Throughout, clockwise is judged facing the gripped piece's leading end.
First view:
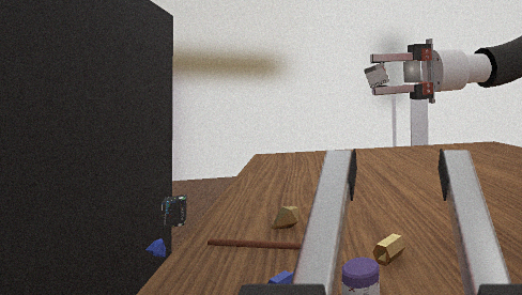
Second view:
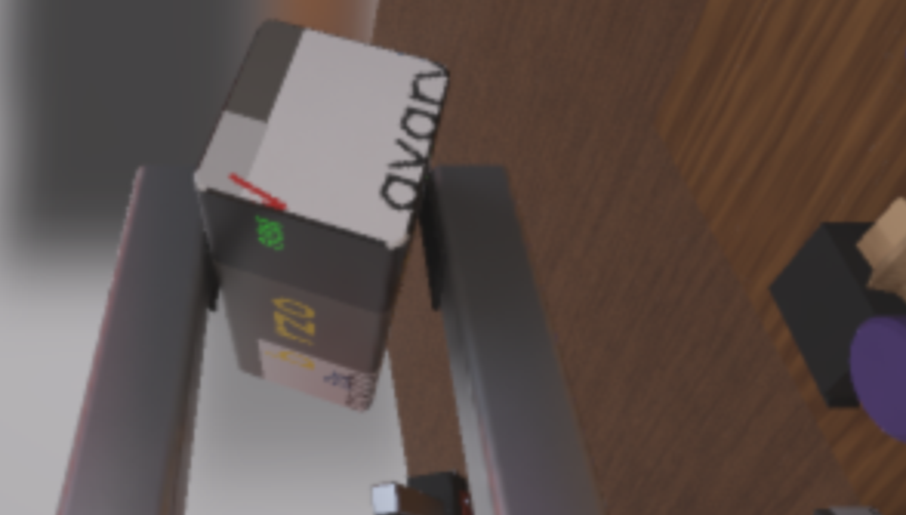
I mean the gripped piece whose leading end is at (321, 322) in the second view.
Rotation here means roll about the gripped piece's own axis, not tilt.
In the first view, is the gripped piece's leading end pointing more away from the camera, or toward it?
toward

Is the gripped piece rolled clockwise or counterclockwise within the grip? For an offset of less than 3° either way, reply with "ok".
counterclockwise

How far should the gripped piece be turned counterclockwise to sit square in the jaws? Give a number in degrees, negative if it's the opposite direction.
-18
